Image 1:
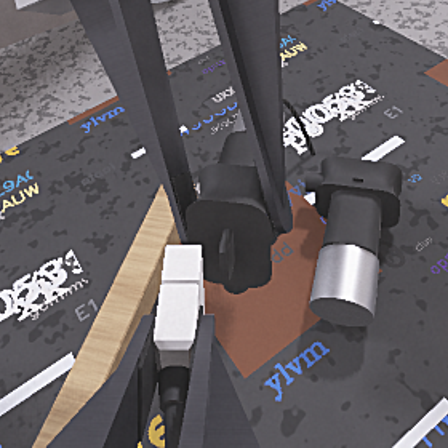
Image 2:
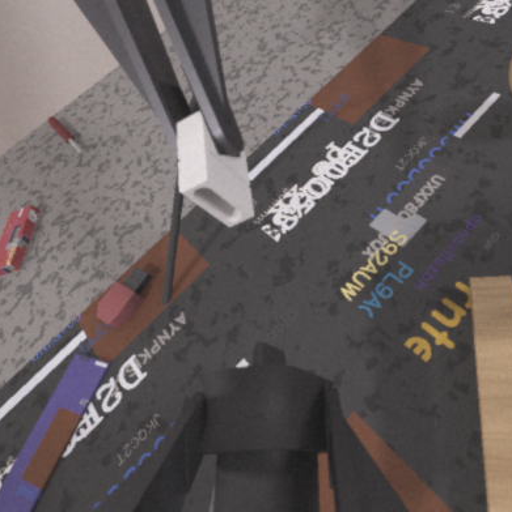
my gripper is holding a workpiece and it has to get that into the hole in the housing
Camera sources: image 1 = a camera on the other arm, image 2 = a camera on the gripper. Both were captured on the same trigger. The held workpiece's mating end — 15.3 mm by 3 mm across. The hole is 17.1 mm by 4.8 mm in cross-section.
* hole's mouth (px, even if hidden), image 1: (186, 274)
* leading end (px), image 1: (223, 267)
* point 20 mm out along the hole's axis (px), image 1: (192, 210)
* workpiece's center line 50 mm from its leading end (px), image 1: (251, 160)
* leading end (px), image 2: (270, 347)
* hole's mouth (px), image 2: (219, 205)
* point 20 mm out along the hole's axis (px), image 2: (226, 278)
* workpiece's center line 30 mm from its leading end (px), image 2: (268, 476)
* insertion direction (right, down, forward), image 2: [-0.18, -0.80, 0.57]
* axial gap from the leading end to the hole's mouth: 27 mm
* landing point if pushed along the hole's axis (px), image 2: (258, 261)
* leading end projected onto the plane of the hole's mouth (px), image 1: (221, 351)
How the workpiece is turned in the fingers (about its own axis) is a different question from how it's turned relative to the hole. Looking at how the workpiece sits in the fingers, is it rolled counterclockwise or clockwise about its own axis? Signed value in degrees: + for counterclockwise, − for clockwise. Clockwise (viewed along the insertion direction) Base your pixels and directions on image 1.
23
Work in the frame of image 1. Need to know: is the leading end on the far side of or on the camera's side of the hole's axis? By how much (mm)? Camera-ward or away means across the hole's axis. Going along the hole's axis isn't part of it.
far side, 30 mm
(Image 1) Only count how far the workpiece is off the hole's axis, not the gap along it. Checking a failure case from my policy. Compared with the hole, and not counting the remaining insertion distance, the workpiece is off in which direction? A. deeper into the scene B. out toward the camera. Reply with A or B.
A
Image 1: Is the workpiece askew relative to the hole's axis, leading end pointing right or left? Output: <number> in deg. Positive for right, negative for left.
-10
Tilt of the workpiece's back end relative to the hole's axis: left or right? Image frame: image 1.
right
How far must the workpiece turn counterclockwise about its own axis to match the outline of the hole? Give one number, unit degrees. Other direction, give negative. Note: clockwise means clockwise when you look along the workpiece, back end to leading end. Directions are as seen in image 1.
3
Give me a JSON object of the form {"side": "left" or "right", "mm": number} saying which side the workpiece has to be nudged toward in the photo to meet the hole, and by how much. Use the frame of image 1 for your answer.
{"side": "left", "mm": 10}
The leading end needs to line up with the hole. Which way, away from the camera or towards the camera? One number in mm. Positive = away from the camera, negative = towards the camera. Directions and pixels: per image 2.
-31
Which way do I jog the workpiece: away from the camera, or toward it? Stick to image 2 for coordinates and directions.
toward
